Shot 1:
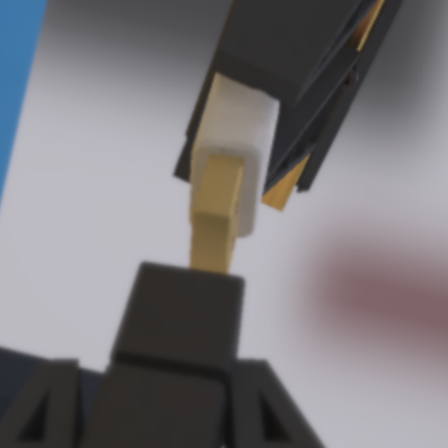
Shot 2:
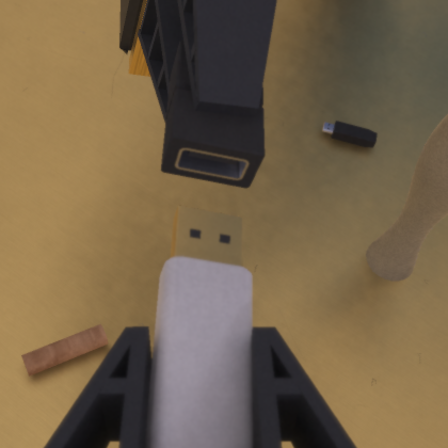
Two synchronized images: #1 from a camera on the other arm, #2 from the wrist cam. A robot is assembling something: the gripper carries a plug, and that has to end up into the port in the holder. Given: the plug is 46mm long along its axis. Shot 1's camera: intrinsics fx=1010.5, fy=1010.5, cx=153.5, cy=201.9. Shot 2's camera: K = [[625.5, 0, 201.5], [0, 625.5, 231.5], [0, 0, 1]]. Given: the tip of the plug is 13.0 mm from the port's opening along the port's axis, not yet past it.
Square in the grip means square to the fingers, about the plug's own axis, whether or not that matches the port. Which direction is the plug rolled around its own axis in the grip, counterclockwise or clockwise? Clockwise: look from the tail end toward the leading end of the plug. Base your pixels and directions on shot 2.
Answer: Clockwise
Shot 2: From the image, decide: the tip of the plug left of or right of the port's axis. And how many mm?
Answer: 0 mm
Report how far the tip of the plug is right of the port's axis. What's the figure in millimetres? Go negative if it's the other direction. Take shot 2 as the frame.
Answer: 0
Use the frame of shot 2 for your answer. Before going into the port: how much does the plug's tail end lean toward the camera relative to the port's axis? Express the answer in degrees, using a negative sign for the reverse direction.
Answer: 0
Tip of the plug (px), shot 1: [208, 254]
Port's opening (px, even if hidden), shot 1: [188, 330]
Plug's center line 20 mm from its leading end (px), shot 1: [232, 157]
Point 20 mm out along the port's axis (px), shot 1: [217, 215]
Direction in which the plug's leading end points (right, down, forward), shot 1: [-0.20, 0.60, -0.77]
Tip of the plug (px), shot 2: [208, 217]
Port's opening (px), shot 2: [211, 164]
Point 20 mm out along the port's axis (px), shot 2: [208, 250]
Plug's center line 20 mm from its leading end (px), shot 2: [203, 315]
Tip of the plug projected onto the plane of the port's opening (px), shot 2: [210, 163]
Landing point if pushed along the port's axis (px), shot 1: [189, 332]
